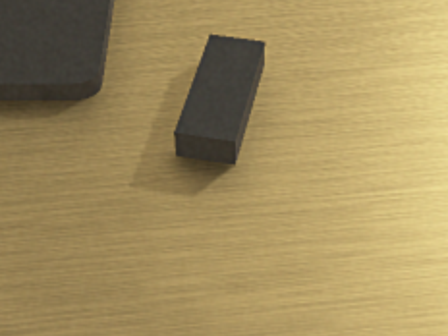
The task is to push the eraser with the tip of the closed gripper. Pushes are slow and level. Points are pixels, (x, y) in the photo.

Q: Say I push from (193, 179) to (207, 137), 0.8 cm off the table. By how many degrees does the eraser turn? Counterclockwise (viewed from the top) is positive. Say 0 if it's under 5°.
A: 0
